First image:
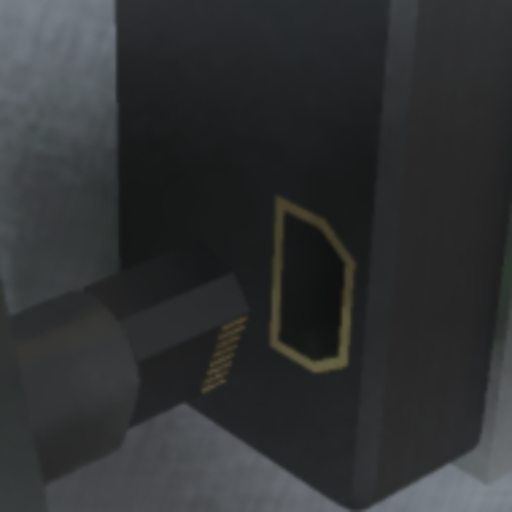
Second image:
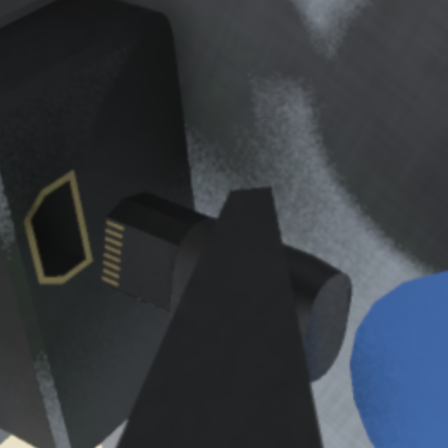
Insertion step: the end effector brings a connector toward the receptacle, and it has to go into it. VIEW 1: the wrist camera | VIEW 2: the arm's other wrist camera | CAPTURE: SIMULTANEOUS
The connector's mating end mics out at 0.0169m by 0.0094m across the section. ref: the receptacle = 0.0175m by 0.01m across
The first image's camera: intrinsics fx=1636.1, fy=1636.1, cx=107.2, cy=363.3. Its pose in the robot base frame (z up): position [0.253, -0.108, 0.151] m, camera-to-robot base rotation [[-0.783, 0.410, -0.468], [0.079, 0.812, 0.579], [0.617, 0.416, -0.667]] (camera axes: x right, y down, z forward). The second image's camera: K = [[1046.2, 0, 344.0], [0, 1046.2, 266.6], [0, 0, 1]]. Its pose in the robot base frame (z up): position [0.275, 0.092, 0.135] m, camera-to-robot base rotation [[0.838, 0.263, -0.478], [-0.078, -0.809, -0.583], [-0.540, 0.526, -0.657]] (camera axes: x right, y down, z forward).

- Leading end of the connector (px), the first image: (212, 320)
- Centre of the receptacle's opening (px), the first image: (311, 293)
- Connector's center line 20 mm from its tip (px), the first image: (68, 383)
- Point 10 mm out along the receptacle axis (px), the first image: (245, 323)
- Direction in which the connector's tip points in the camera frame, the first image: [0.79, -0.35, 0.51]
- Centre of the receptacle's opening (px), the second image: (58, 234)
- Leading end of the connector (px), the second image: (122, 242)
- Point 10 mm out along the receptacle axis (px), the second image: (100, 252)
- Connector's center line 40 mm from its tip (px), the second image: (316, 323)
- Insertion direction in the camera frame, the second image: [-0.84, -0.32, 0.43]
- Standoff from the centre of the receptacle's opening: 12 mm
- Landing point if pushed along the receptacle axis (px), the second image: (71, 221)
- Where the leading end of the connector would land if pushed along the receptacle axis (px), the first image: (289, 285)

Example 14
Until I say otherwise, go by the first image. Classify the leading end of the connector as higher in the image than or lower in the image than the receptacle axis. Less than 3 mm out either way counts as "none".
none

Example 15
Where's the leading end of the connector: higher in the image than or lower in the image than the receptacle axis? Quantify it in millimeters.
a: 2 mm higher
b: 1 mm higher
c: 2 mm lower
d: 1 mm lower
a

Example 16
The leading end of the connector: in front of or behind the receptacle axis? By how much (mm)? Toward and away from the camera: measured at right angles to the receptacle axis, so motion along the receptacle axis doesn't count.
Behind, 3 mm

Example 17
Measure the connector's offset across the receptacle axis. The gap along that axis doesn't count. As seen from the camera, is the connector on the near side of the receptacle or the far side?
far

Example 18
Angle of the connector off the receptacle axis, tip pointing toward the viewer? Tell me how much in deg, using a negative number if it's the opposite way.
0.0

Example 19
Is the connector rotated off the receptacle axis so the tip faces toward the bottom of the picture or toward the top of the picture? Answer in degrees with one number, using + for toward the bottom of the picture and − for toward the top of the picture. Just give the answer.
0.0

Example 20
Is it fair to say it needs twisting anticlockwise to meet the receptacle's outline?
Yes

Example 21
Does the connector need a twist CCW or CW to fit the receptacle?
It needs an 18.4° twist CCW.

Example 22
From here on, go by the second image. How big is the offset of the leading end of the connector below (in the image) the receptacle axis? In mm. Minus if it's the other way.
-3

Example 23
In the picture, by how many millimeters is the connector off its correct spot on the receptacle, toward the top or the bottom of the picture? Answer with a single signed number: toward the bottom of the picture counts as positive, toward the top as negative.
-3 mm
